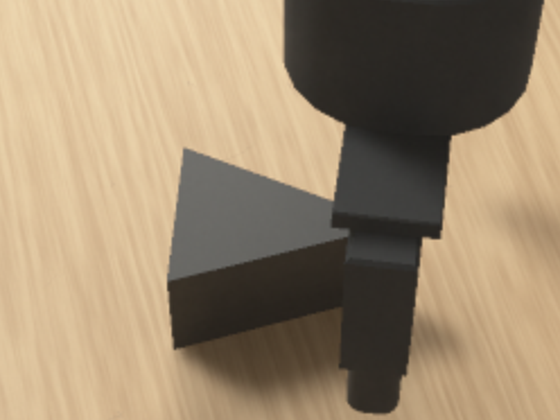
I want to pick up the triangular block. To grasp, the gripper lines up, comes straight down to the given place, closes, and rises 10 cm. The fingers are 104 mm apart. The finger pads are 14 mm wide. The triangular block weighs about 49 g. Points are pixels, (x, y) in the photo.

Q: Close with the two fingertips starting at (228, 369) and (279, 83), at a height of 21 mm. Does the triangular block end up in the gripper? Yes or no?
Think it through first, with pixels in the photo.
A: Way in: clear.
The fingers overlap it by 16 mm from their tips.
Width at the pads: 32 mm
Once gripped, the pads press on it about 20° from head-on.
Weight: about 49 g
Center of mass: (250, 252), 0 mm horizontally from the middle of where it's gripped
The pads can hold that.
Answer: Yes
